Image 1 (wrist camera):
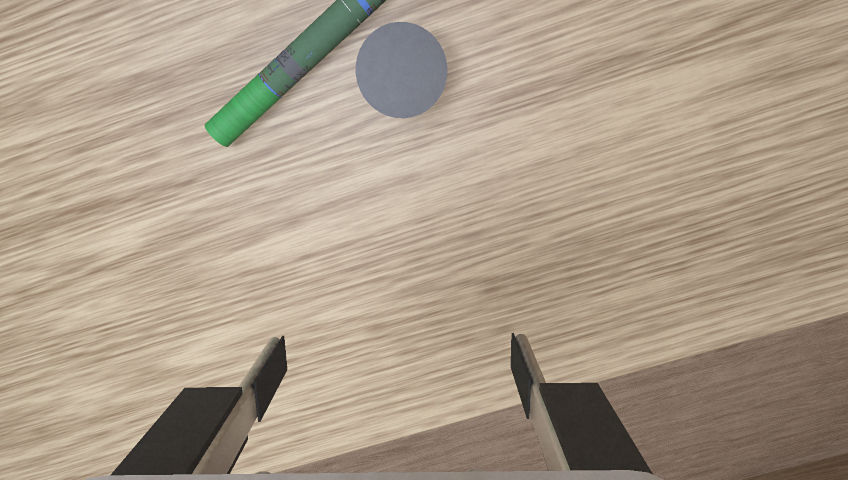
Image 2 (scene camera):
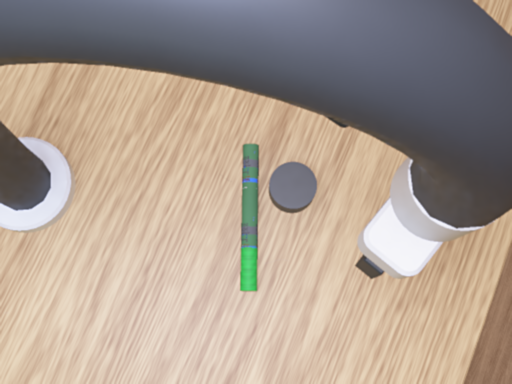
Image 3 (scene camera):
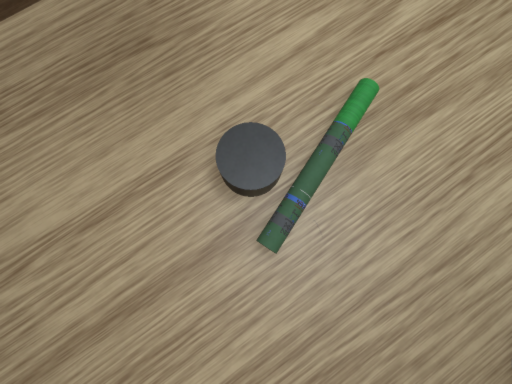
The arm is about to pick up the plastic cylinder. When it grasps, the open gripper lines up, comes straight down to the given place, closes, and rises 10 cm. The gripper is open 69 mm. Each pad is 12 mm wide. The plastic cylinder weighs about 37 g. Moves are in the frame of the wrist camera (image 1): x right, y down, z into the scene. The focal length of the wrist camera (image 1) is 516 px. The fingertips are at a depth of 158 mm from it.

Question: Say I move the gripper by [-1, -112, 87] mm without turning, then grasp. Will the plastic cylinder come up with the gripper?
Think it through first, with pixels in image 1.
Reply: Open fingertips: [332, 76] and [477, 74]
Their height above the table: 33 mm
Way in: clear.
Between the pads: nothing. They close 7 mm short of it.
Answer: No.

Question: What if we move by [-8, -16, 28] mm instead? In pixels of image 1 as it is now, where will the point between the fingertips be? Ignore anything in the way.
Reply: [379, 291]

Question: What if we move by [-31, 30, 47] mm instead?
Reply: [326, 401]

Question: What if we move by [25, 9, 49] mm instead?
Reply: [465, 347]

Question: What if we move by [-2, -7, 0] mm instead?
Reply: [392, 328]

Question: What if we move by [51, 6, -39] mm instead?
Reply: [609, 415]

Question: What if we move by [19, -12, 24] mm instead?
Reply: [455, 302]
